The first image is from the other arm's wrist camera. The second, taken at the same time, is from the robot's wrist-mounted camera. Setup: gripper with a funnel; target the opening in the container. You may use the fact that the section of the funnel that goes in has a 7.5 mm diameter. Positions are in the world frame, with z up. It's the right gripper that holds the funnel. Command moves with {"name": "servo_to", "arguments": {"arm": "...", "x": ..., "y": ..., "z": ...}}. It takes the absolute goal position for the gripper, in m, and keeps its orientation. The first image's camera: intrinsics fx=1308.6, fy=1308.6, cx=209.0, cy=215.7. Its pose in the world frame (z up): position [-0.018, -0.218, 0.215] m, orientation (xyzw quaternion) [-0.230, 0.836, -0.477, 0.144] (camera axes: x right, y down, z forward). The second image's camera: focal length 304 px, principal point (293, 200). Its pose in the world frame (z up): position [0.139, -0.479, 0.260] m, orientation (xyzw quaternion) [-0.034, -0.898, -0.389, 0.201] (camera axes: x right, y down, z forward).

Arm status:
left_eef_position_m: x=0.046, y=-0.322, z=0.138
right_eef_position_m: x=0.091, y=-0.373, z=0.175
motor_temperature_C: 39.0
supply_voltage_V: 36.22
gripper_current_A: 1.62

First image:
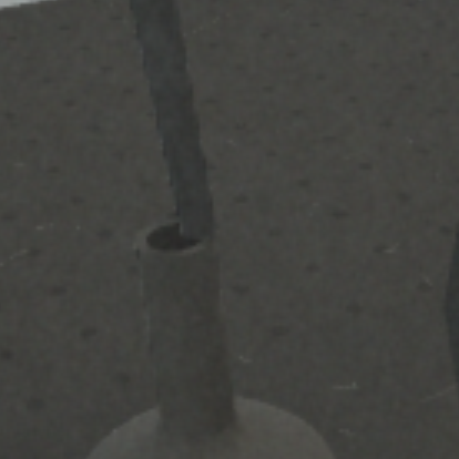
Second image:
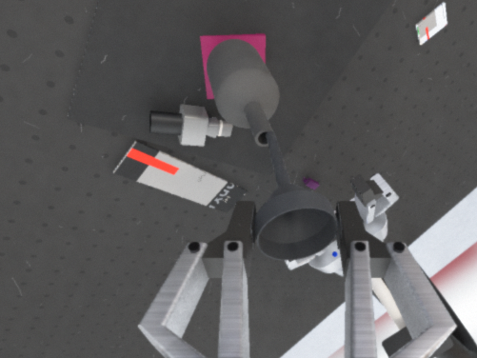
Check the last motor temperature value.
39.0 C
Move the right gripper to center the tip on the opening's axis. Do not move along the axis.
{"name": "servo_to", "arguments": {"arm": "right", "x": 0.094, "y": -0.371, "z": 0.175}}
